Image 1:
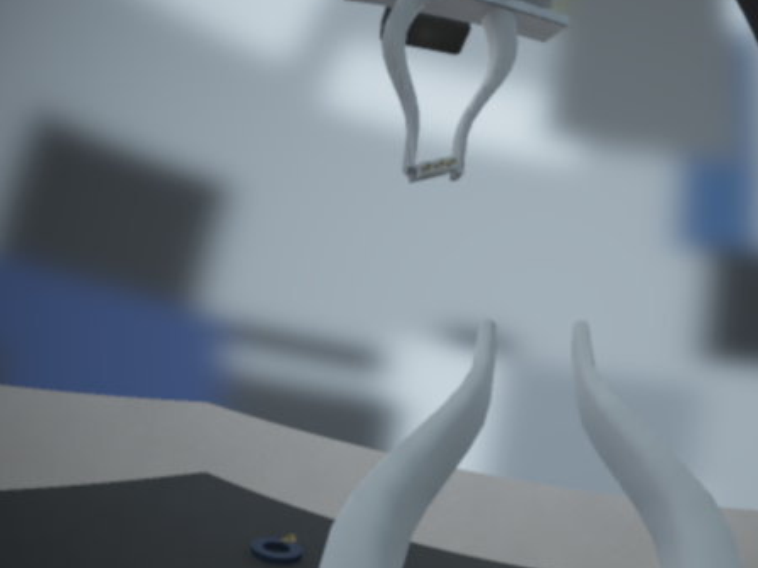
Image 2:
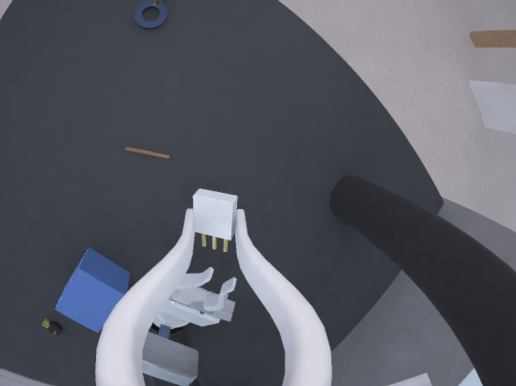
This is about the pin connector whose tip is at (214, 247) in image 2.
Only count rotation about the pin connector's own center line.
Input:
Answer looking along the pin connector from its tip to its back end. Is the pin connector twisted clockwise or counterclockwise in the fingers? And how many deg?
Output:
counterclockwise, 20 degrees
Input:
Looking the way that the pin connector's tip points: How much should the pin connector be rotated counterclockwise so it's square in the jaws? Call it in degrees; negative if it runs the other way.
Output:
20
